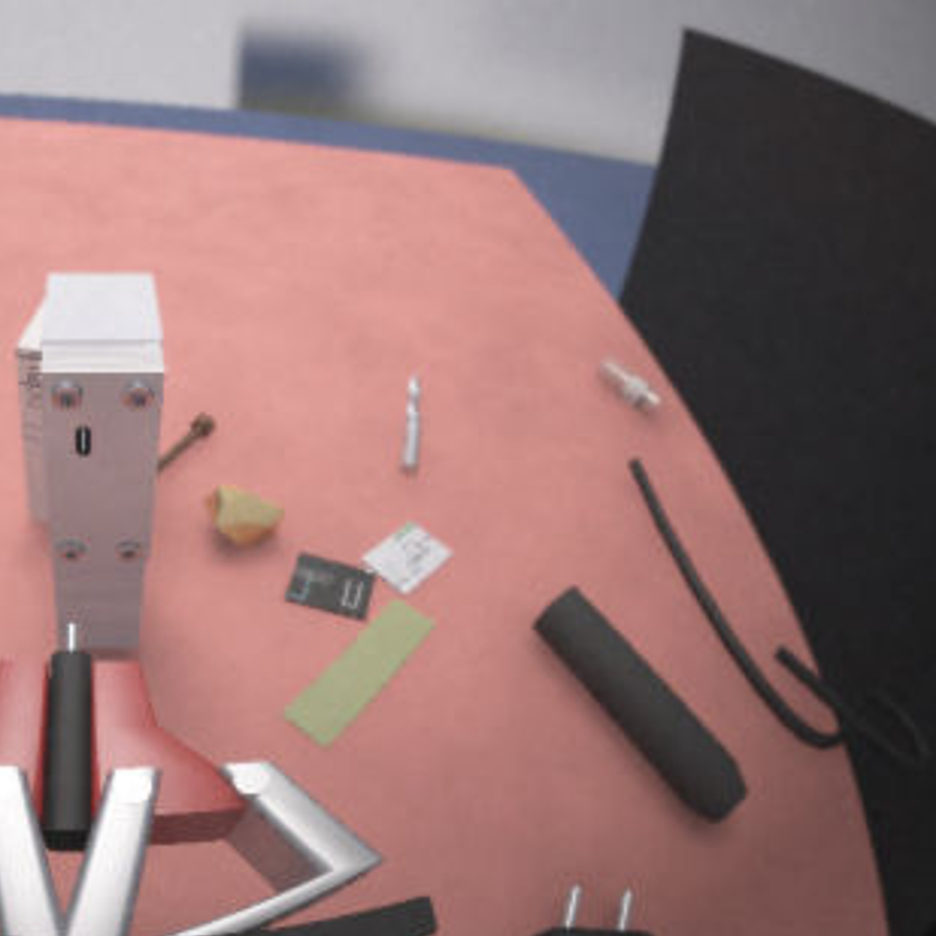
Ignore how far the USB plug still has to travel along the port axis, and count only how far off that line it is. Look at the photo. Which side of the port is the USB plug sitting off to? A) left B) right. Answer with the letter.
A
